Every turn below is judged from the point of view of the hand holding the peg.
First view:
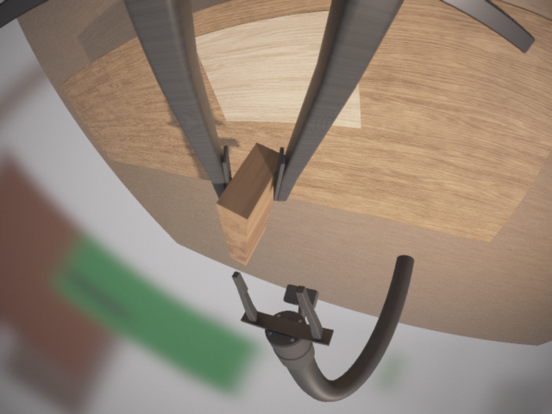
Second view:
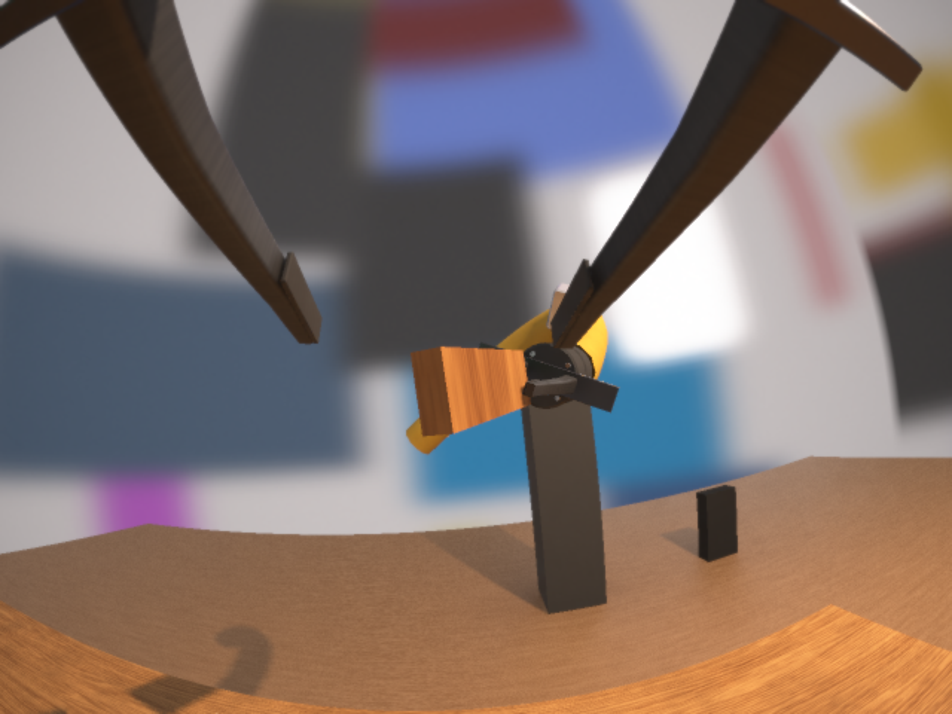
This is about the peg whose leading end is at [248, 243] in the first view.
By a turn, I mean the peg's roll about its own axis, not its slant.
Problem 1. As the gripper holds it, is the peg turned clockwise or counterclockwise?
Clockwise
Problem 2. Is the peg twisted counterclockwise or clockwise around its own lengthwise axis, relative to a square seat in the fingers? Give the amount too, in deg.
Clockwise, 27 deg
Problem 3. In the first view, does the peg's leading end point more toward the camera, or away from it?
Away
